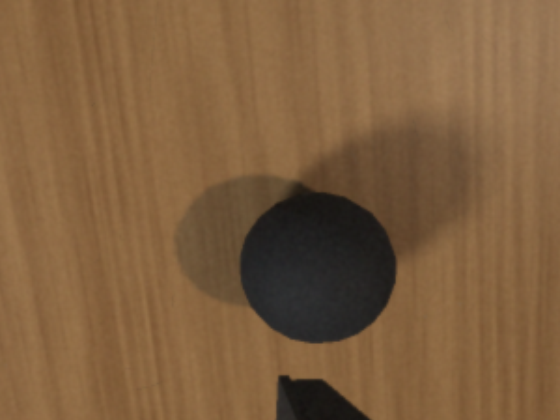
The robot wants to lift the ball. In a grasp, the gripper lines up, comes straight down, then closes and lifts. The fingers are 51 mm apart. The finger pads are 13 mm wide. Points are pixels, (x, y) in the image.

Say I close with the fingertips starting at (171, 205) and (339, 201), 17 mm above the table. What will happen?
A finger hits the ball on the way in.
